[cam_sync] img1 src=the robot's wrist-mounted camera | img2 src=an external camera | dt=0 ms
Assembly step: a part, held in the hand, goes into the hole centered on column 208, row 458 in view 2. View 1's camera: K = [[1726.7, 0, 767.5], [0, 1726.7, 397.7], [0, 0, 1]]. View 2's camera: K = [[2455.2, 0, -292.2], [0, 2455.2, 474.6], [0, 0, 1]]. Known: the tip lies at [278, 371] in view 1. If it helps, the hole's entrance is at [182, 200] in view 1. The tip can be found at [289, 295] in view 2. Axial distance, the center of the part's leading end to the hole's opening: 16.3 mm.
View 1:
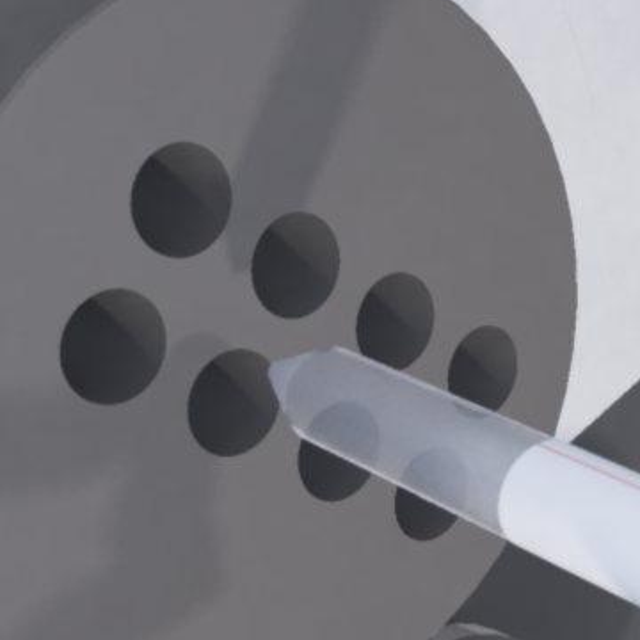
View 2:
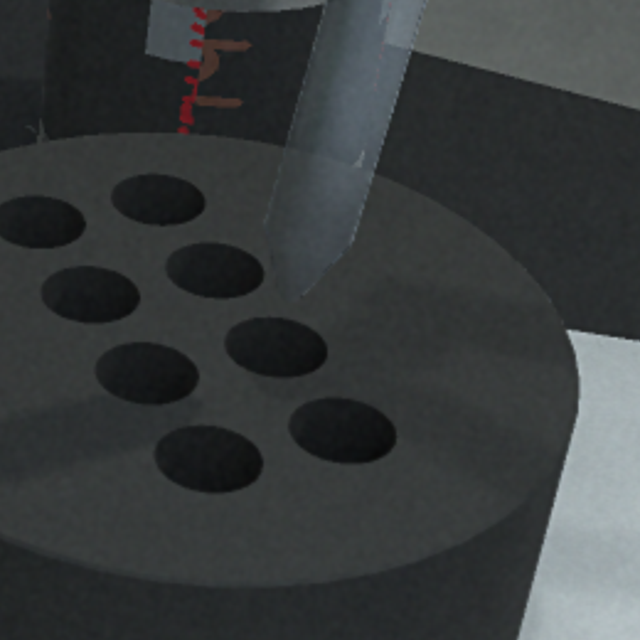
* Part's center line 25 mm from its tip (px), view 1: [397, 426]
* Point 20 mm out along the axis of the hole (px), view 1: [281, 222]
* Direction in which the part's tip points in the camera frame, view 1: [-0.74, -0.27, 0.62]
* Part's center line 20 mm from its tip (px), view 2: [324, 175]
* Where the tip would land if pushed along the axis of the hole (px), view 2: [274, 387]
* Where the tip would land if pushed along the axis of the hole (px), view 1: [200, 348]

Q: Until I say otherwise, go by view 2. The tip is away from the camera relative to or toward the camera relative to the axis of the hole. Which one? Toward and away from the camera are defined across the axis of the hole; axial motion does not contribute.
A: Away

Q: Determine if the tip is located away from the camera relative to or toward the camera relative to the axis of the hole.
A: Away

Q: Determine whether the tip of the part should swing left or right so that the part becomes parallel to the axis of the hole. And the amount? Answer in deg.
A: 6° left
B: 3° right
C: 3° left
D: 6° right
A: D

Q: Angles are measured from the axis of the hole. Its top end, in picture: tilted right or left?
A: right

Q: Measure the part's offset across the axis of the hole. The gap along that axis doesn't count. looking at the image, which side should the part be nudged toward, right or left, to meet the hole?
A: left

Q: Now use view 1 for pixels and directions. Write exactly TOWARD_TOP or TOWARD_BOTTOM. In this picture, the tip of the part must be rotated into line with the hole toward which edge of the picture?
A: TOWARD_BOTTOM
